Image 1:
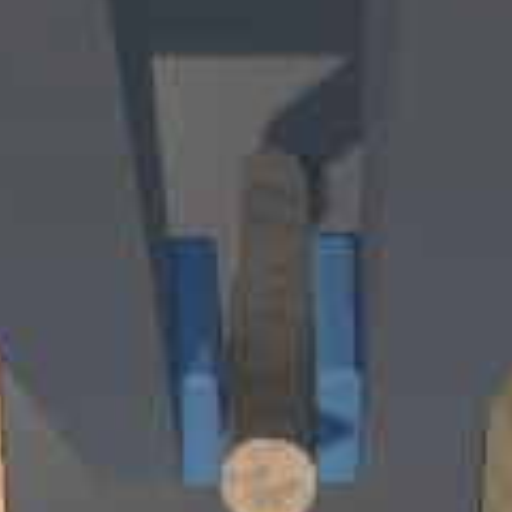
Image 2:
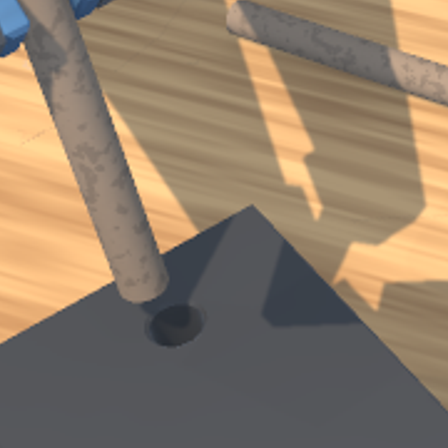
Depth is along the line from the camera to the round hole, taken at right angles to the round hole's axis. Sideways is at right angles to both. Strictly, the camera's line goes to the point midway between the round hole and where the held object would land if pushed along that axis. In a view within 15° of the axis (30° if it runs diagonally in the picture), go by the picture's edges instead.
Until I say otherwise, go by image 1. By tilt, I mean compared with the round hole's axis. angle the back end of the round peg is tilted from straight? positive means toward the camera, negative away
+4°
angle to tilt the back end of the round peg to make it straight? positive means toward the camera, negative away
-4°
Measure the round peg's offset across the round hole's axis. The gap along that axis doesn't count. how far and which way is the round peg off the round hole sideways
1.0 mm left
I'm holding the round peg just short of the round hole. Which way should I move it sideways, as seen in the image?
Right.
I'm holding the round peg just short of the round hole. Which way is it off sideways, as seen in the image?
Left.
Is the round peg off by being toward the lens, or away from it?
Toward the lens, 2.4 mm.
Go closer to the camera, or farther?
Farther.
